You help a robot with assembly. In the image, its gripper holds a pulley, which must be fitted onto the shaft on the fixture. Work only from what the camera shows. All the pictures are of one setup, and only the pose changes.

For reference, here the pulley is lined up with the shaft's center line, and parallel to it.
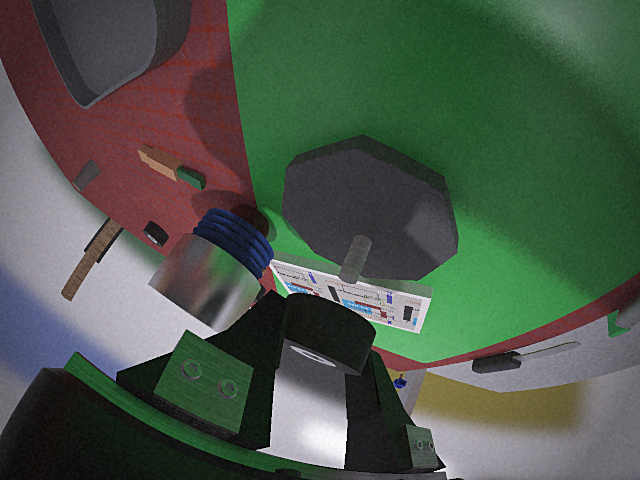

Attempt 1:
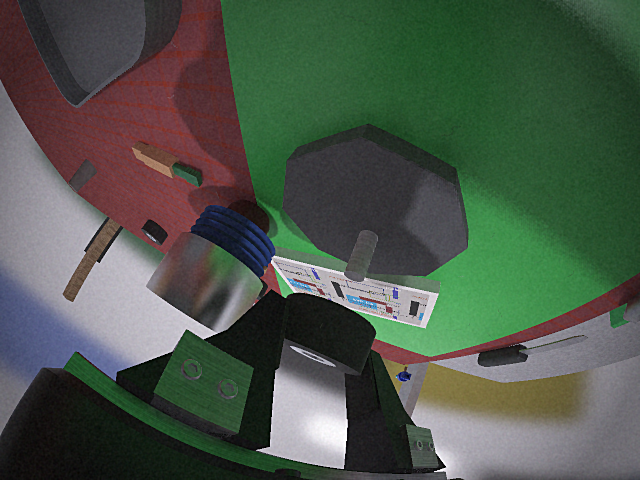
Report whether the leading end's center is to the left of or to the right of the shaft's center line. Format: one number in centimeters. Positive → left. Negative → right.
+0.2
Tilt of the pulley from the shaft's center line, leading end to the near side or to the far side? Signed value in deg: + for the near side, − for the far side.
-2
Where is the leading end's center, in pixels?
(330, 316)

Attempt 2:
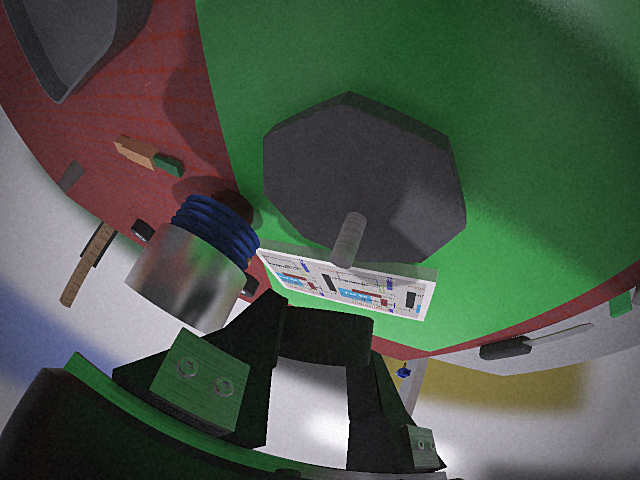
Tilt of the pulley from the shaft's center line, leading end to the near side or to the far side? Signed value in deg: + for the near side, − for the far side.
+9
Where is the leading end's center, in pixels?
(324, 314)

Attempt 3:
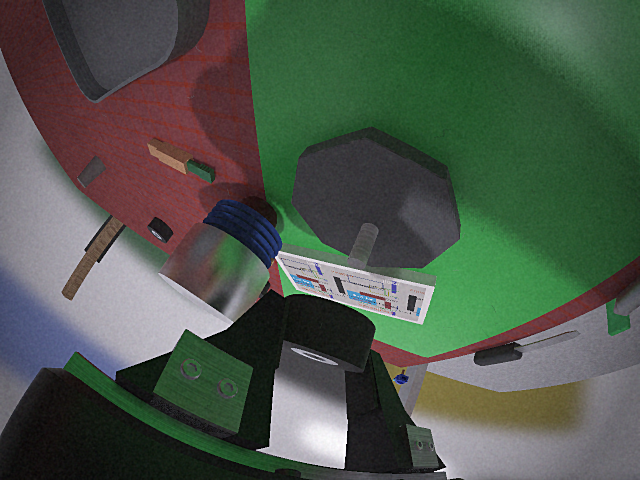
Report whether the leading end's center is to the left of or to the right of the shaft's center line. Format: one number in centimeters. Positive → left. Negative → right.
+0.2
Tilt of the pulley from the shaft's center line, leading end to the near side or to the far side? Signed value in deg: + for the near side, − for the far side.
0
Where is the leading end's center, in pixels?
(329, 315)

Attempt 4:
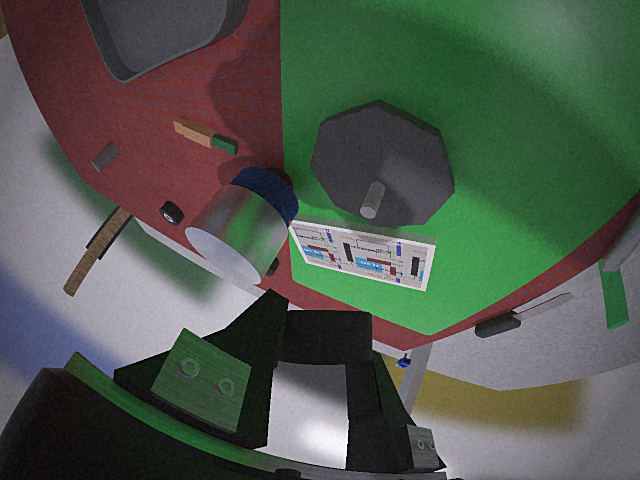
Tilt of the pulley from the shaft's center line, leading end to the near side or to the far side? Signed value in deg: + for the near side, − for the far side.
+12
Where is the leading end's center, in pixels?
(322, 313)

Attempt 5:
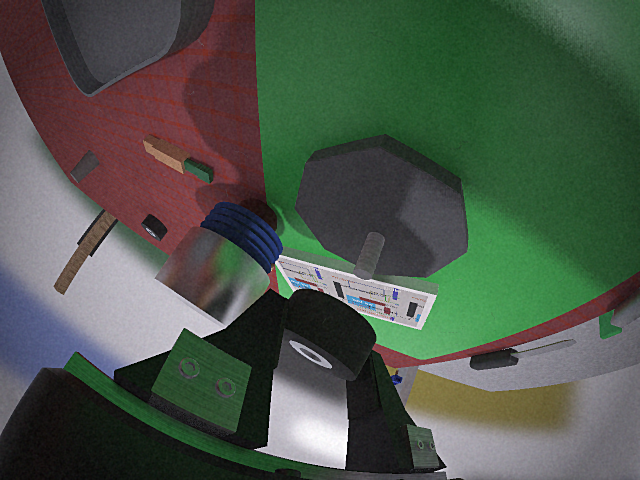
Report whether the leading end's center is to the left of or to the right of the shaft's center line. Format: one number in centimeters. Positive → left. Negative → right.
+0.4
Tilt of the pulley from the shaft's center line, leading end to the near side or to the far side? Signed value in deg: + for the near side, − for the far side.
-5
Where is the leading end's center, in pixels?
(333, 318)

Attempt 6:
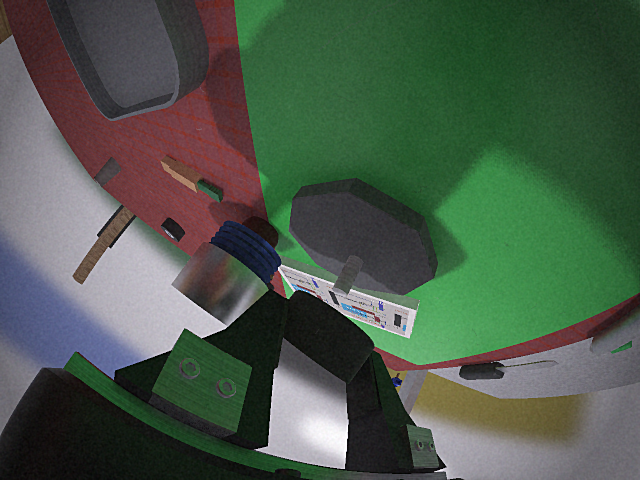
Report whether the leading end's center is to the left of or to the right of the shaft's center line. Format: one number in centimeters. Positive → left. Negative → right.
-0.4
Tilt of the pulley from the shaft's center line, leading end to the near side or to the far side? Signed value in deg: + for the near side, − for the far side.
+5
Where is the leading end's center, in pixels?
(334, 319)

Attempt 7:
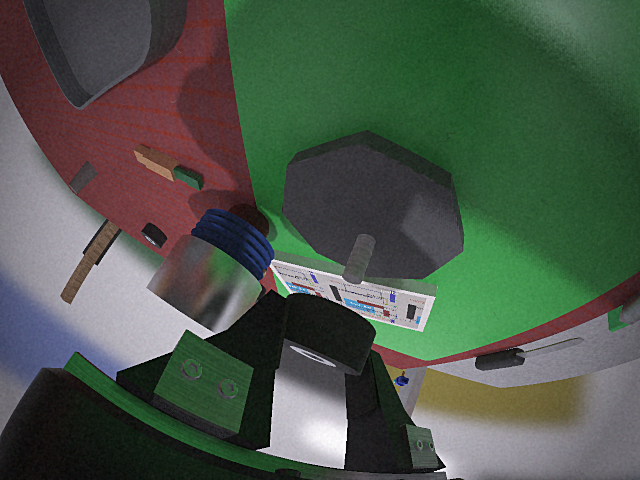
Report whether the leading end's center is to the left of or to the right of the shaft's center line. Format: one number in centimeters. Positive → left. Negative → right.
+0.2
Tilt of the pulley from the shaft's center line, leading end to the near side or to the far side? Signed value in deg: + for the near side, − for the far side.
0
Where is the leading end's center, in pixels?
(330, 316)
